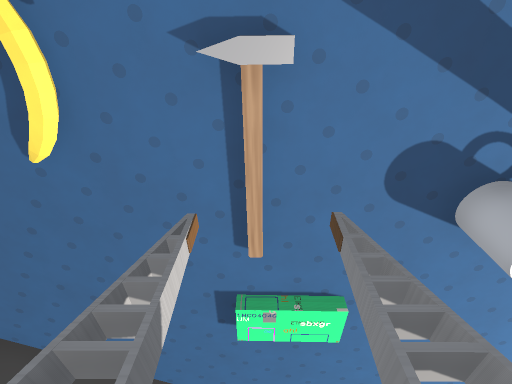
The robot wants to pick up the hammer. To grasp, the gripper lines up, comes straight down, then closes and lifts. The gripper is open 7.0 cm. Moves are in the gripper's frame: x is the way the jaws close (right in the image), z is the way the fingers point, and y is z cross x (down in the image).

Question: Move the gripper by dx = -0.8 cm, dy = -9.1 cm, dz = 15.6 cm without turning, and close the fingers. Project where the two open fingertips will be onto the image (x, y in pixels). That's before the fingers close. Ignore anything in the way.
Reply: (210, 22) and (292, 20)

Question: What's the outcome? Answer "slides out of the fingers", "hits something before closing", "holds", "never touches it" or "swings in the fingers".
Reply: never touches it
